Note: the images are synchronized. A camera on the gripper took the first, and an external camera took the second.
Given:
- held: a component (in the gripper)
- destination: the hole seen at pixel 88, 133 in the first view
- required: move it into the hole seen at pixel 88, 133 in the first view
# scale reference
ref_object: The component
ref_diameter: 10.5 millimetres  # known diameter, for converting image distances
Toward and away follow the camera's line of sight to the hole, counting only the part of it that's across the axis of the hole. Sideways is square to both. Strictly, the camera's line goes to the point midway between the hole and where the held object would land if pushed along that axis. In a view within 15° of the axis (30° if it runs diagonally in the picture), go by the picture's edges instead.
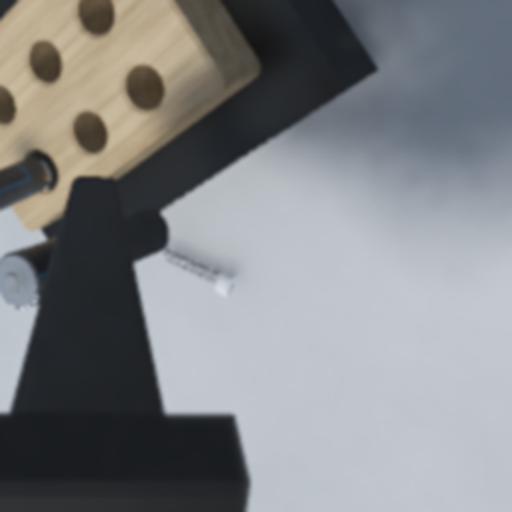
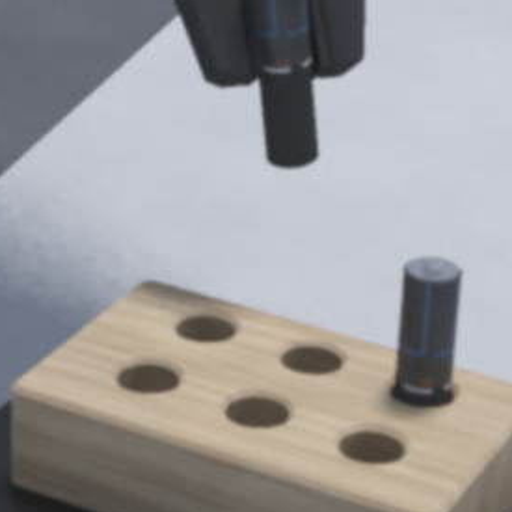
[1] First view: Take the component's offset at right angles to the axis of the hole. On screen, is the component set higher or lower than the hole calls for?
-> lower
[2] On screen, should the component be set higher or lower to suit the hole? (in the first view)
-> higher
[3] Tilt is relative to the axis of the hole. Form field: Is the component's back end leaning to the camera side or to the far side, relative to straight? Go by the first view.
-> The back end leans 4.2° to the camera side.
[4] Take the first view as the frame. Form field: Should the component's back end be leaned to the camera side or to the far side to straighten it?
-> The back end should be leaned 4.2° to the far side.
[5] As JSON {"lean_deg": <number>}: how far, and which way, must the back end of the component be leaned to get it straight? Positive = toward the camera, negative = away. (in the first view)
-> {"lean_deg": -4.2}
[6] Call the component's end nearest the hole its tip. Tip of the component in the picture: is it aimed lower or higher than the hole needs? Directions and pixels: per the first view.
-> lower
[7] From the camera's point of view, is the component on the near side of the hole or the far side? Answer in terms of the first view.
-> The near side.
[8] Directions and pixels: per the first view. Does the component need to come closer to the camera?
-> No.
